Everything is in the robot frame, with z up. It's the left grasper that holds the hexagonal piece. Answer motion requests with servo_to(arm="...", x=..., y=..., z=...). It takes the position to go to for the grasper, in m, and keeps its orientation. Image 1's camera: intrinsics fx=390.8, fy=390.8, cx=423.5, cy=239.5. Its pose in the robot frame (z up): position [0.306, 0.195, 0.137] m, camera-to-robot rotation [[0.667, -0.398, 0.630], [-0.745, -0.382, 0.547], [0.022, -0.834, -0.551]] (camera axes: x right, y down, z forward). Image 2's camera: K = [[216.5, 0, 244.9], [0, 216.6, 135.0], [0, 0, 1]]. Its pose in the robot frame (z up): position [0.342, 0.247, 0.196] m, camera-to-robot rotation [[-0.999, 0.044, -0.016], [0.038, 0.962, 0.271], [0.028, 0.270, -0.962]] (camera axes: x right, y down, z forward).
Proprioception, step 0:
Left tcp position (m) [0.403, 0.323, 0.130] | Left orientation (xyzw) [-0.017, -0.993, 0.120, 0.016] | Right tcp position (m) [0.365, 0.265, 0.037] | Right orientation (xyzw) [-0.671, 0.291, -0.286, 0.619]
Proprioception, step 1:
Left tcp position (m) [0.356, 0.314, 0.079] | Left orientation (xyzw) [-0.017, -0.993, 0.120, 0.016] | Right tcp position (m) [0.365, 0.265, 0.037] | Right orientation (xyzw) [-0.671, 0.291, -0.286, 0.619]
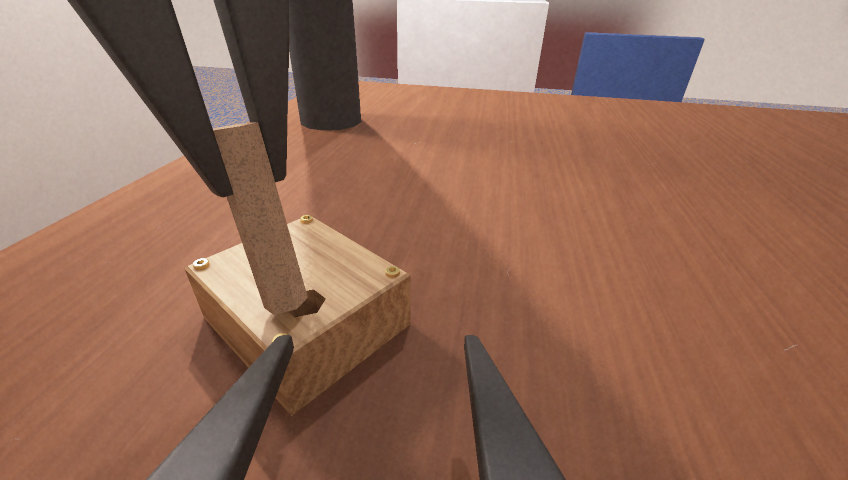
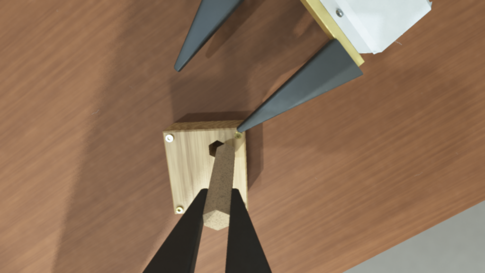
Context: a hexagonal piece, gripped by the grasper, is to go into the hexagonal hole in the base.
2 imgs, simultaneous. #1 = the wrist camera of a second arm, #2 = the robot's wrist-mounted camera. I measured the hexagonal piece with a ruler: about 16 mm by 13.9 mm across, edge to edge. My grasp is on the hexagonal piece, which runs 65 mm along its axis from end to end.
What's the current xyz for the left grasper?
[0.356, 0.314, 0.079]
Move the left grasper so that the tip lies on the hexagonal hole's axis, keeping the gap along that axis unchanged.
servo_to(arm="left", x=0.363, y=0.313, z=0.079)
